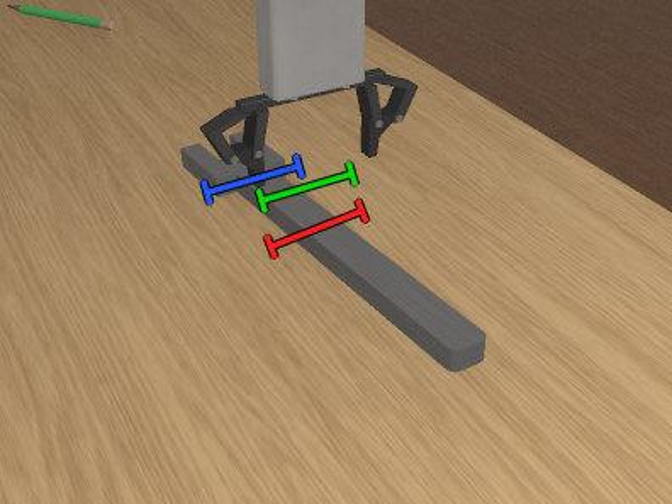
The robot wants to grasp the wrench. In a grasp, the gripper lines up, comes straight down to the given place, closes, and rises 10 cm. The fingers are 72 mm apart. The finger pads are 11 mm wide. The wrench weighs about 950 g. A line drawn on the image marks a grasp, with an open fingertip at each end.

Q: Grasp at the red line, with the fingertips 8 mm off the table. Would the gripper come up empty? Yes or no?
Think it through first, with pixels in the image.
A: Open fingertips: (270, 246) and (362, 210)
Way in: clear.
The fingers overlap it by 7 mm from their tips.
Width at the pads: 25 mm
Once gripped, the pads press on it head-on.
Weight: about 950 g
Center of mass: (310, 225), 7 mm horizontally from the middle of where it's gripped
The pads can hold that.
Answer: No
